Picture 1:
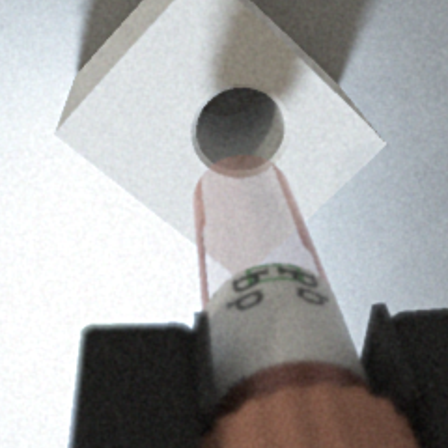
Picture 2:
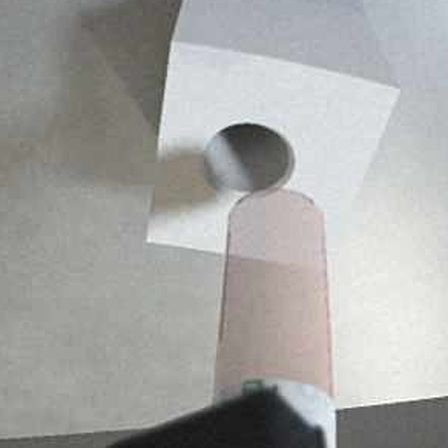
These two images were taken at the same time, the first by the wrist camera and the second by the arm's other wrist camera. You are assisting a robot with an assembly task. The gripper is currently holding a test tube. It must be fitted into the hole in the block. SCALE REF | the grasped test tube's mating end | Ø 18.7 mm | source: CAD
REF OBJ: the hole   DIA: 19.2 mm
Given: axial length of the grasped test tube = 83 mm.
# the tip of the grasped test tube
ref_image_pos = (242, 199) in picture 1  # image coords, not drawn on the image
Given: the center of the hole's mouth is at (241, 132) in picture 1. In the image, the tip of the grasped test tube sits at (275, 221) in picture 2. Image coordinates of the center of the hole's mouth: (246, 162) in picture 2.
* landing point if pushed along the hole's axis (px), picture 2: (272, 159)
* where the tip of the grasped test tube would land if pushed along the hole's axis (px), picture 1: (230, 155)
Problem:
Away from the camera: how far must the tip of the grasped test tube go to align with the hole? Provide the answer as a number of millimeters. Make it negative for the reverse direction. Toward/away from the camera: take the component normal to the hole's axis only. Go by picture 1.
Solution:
-4.5
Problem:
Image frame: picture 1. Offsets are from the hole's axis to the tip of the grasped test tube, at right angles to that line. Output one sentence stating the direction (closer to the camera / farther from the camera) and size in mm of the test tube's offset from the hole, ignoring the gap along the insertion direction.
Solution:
The test tube is 4.5 mm farther from the camera.
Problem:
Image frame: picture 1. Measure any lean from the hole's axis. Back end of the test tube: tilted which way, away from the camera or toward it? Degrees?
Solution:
Toward the camera, 2.7°
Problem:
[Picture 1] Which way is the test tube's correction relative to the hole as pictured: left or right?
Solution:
Right
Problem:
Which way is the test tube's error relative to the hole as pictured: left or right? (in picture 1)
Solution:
Left
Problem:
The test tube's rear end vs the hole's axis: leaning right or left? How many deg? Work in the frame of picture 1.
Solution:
left, 0.3°
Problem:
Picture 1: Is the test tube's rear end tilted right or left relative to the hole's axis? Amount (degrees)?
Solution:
left, 0.3°
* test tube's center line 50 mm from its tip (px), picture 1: (280, 364)
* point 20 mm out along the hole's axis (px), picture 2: (246, 220)
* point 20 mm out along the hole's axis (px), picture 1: (253, 170)
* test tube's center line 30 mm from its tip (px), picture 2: (274, 350)
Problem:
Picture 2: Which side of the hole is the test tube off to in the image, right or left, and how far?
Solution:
Right, 5.7 mm
